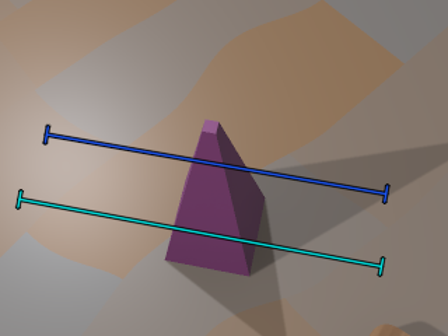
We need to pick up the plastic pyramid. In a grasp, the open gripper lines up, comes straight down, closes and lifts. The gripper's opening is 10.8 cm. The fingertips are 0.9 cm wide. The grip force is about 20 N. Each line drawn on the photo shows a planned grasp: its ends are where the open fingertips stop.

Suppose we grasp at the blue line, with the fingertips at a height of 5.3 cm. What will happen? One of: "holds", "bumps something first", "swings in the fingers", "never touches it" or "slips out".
holds
